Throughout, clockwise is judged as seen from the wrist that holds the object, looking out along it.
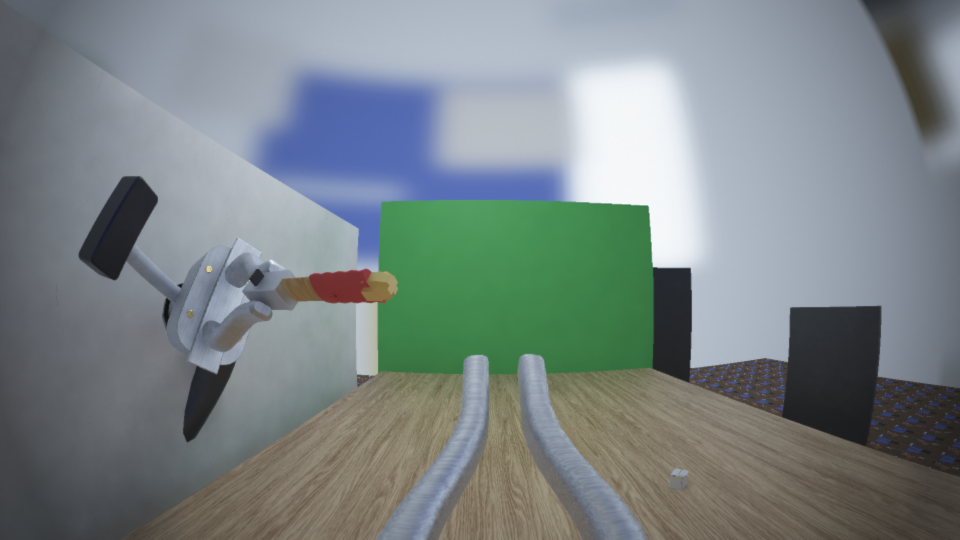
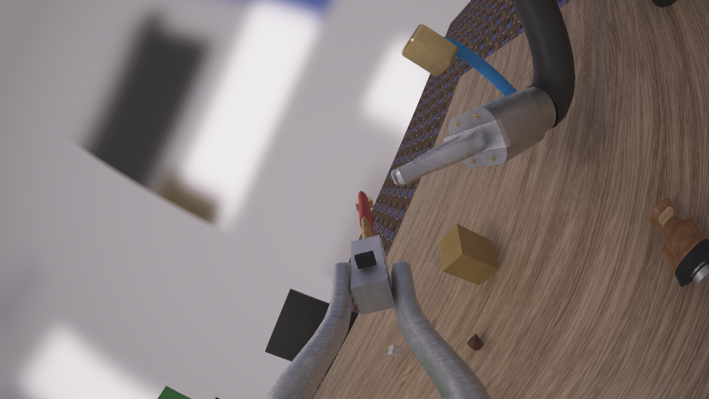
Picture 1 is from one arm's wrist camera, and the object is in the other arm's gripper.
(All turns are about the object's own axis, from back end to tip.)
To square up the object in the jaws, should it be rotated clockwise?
Yes
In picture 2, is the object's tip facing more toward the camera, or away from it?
Away
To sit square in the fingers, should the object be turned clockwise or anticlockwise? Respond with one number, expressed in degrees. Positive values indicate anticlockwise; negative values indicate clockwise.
-16
